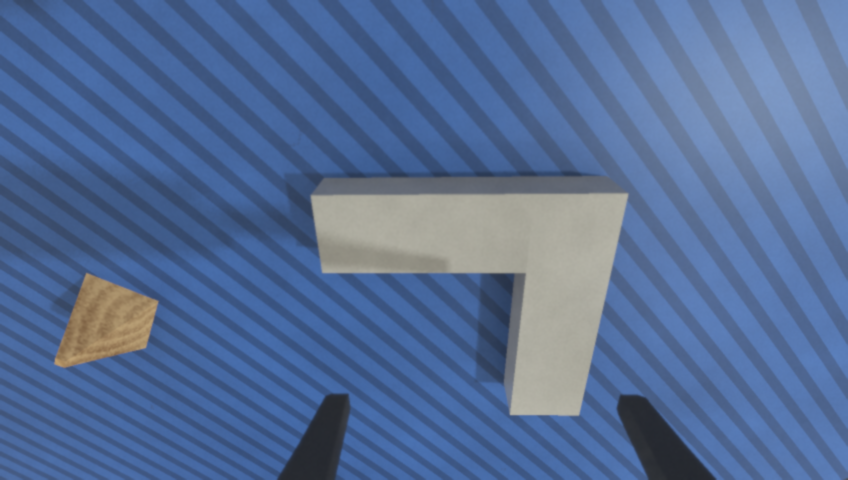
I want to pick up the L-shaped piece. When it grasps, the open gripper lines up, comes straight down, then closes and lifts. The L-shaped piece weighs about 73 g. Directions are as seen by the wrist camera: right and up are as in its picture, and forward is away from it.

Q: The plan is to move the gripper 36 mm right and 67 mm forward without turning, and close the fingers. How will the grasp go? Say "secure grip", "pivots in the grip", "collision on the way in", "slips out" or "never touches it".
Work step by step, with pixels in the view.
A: Open fingertips: (471, 334) and (628, 334)
Their height above the table: 9 mm
Way in: clear.
The fingers overlap it by 8 mm from their tips.
Width at the pads: 27 mm
Once gripped, the pads press on it head-on.
Weight: about 73 g
Center of mass: (502, 274), 34 mm horizontally from the middle of where it's gripped
The pads can hold that.
Answer: secure grip
